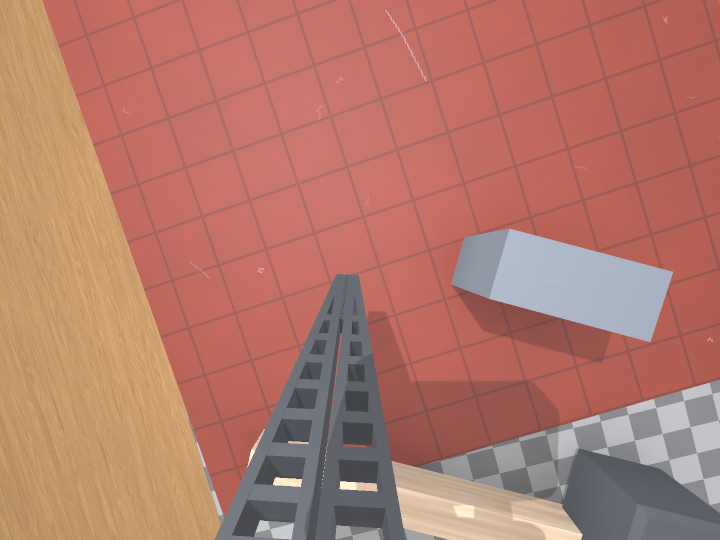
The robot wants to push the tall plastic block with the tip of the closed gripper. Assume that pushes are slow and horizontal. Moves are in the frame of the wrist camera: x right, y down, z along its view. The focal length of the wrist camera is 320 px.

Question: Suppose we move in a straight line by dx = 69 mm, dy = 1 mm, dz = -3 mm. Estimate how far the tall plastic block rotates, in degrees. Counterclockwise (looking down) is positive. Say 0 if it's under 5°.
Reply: 0

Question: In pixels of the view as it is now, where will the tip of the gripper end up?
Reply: (511, 283)

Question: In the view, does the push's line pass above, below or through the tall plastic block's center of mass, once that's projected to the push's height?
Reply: Through it

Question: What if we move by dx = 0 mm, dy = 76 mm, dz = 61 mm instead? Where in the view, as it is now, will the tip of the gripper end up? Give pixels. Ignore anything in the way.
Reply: (351, 400)

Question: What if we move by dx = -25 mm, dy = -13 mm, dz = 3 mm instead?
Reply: (289, 251)

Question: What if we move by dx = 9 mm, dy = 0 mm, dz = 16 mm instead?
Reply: (367, 280)

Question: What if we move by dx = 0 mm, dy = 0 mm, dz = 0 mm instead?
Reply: (347, 281)

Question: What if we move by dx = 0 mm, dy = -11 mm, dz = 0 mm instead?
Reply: (348, 255)

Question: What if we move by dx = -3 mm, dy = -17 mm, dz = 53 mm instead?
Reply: (346, 249)

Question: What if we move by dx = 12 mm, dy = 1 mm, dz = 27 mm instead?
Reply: (372, 281)
